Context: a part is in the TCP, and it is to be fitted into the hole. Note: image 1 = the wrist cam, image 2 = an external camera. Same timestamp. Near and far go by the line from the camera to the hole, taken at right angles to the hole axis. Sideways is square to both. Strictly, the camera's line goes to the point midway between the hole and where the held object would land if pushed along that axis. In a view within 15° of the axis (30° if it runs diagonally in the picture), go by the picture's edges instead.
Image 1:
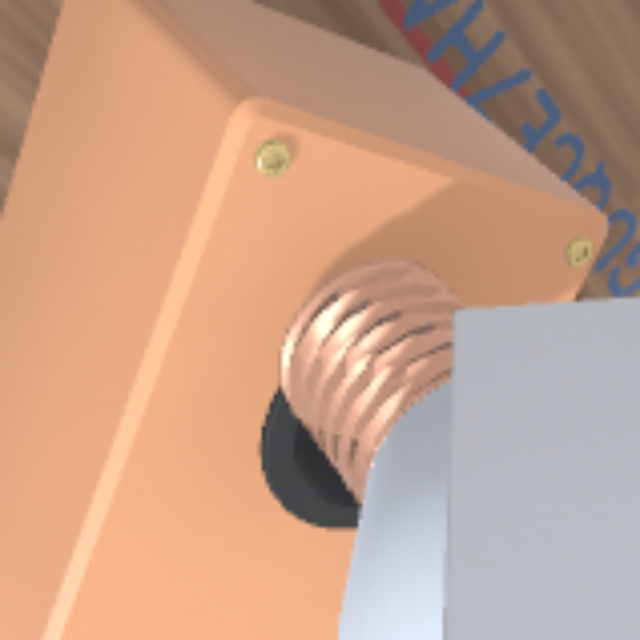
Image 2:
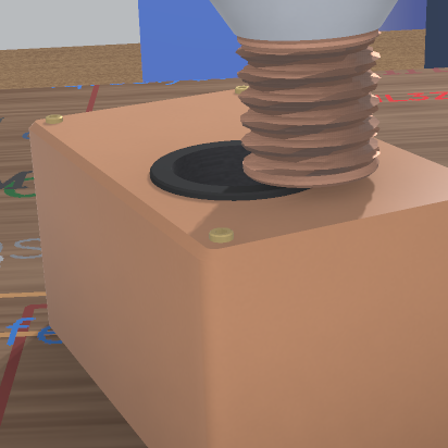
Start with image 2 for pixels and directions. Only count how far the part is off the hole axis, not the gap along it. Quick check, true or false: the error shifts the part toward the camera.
True
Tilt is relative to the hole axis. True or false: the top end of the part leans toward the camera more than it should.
False
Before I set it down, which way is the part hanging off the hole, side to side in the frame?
Right
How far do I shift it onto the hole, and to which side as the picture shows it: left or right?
13.3 mm to the left
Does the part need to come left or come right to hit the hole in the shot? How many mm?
Left, 13.3 mm
